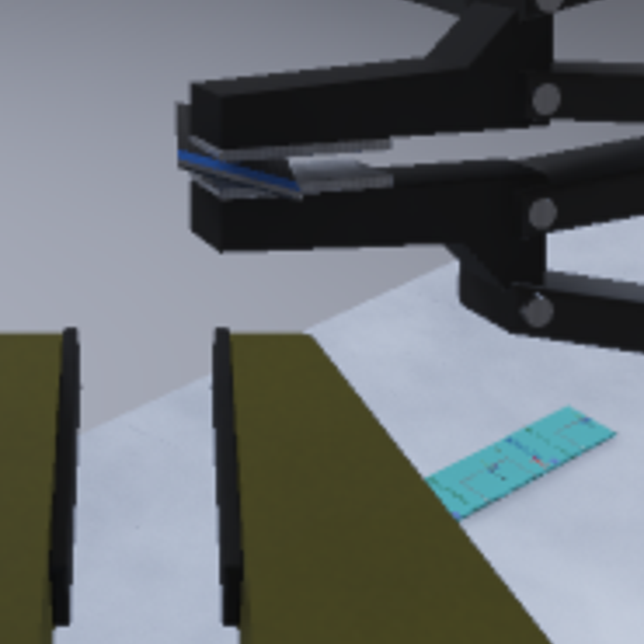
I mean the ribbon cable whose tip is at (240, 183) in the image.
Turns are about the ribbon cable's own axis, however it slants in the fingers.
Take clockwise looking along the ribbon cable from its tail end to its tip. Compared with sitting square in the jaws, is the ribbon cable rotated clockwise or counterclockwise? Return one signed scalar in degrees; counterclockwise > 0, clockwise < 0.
16
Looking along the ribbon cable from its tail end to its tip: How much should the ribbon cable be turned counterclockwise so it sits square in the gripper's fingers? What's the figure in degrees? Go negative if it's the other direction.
-16
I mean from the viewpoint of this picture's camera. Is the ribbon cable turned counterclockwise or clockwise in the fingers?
Clockwise
